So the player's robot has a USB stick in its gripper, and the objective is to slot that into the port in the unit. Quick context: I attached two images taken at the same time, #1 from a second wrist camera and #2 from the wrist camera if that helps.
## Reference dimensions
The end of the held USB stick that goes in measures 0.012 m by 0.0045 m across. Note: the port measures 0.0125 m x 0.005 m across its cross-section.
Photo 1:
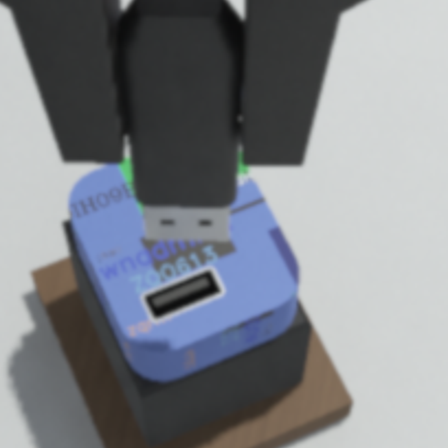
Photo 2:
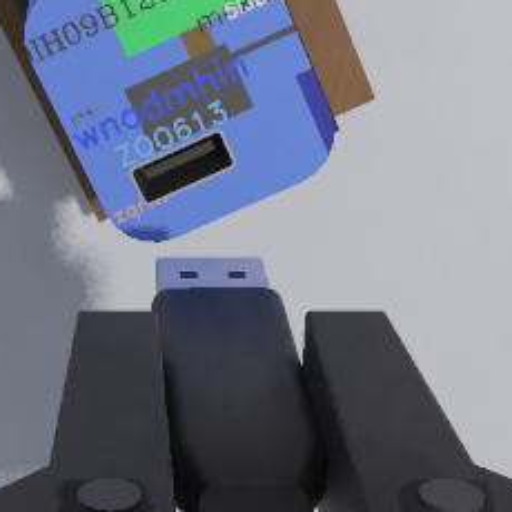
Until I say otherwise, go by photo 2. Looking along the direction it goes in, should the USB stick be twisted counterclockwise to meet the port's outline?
Yes.

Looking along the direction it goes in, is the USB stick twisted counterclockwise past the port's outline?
No.

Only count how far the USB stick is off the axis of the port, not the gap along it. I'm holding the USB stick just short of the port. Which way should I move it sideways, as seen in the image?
Left.

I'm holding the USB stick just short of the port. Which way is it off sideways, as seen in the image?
Right.

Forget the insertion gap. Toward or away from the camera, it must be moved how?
Toward the camera
